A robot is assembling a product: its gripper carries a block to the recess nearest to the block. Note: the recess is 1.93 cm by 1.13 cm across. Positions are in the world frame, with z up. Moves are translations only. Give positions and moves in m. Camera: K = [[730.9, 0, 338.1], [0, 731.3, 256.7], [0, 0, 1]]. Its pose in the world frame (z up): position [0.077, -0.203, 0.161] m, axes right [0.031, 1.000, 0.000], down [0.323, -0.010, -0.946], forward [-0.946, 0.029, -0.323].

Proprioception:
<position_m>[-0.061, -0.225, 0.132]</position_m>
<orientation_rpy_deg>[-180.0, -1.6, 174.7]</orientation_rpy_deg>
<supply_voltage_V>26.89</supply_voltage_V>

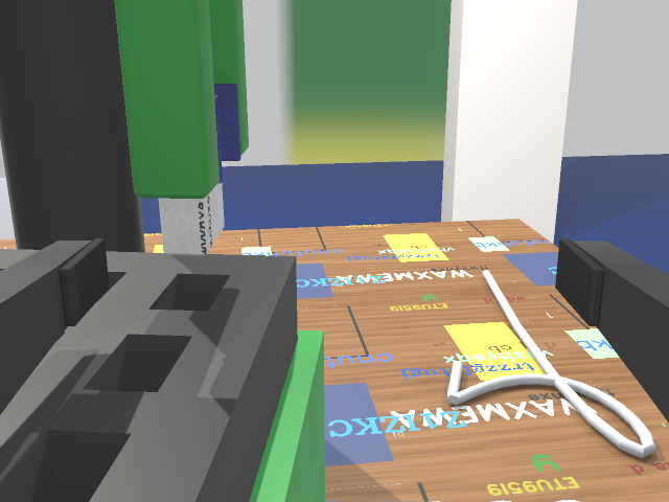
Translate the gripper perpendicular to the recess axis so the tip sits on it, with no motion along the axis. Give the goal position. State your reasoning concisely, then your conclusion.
Now at [-0.061, -0.225, 0.132]
Move by [0.003, -0.001, 0.000]
x: -0.061 + 0.003 = -0.058
y: -0.225 - 0.001 = -0.226
z: 0.132 + 0.000 = 0.132
Answer: [-0.058, -0.226, 0.132]
